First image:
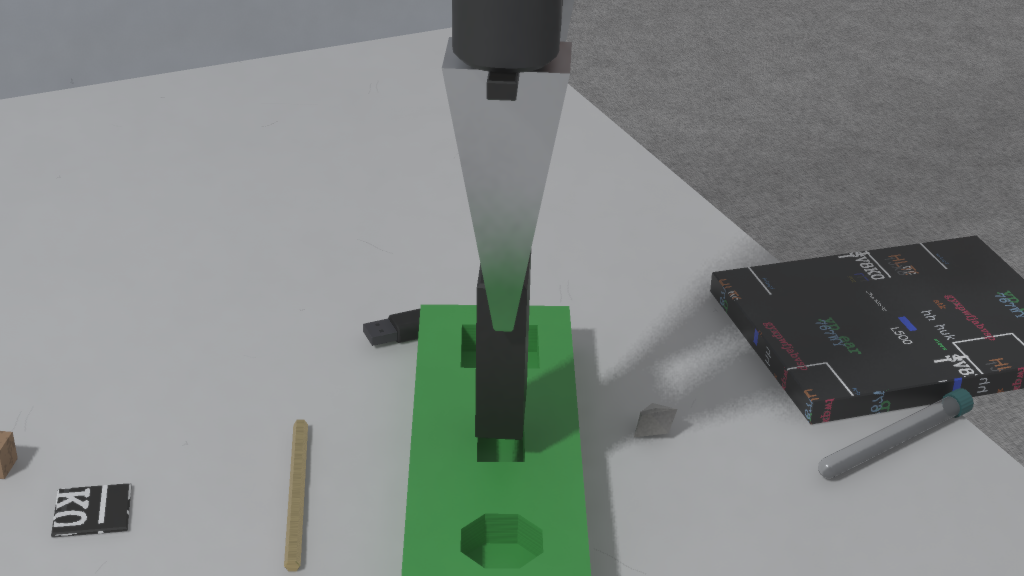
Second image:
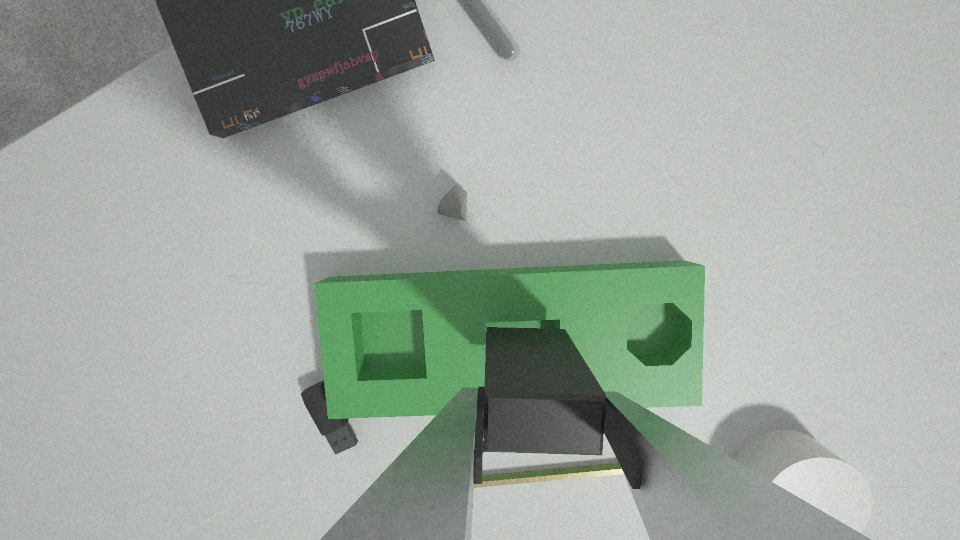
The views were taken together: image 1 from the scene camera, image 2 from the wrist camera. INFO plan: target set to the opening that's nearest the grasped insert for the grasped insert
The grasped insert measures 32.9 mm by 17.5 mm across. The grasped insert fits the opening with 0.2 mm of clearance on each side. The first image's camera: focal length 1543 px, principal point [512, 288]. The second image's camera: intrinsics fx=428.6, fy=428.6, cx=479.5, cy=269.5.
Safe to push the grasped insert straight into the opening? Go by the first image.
Not yet. Roll the grasped insert 4 deg anticlockwise, as seen from its tail end. Then slide it straight in.
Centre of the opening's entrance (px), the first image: [500, 434]
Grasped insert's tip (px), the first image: [501, 414]
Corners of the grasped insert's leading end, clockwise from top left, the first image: [484, 389], [523, 391], [519, 439], [478, 437]
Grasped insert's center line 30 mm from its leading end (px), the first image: [502, 348]
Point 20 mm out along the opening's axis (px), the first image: [501, 392]
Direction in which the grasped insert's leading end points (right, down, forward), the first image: [-0.02, 0.85, 0.53]
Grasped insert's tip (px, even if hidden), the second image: [524, 347]
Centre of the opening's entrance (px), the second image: [522, 340]
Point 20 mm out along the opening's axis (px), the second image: [526, 355]
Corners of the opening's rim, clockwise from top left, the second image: [484, 322], [559, 319], [560, 358], [486, 361]
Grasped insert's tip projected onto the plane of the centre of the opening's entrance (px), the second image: [522, 340]
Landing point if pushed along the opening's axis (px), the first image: [501, 434]
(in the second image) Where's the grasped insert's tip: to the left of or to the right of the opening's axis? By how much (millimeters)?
0.0 mm
